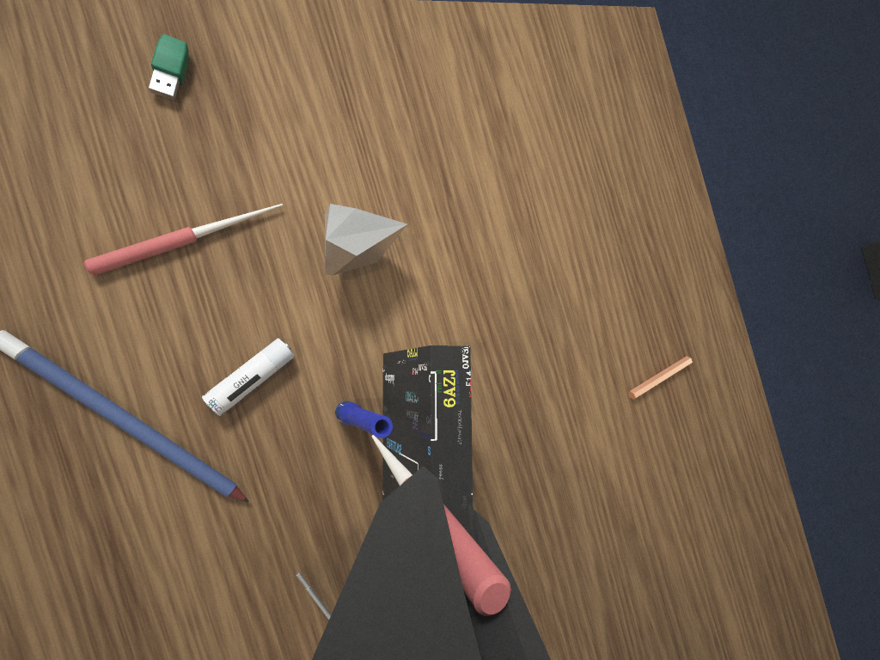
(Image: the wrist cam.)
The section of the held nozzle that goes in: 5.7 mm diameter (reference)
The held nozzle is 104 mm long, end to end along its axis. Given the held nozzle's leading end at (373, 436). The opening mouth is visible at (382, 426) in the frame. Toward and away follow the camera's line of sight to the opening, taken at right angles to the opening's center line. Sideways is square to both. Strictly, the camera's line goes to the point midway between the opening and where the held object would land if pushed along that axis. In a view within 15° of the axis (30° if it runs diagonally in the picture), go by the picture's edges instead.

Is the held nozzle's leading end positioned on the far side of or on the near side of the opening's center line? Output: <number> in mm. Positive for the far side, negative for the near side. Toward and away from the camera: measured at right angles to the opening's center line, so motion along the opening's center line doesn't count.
-3.7

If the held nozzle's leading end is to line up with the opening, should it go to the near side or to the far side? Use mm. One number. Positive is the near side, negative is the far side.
-3.7

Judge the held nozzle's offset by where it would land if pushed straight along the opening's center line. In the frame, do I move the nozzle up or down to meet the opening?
up

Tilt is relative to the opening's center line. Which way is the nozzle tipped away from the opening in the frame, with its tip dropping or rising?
rising
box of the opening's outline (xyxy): [375, 419, 388, 434]
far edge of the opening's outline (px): (388, 429)
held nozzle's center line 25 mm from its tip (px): (389, 457)
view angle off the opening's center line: 16°
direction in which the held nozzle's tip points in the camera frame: [-0.37, -0.09, 0.92]
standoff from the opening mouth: 6.9 mm
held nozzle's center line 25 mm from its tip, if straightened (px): (389, 445)
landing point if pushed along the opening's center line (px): (369, 434)
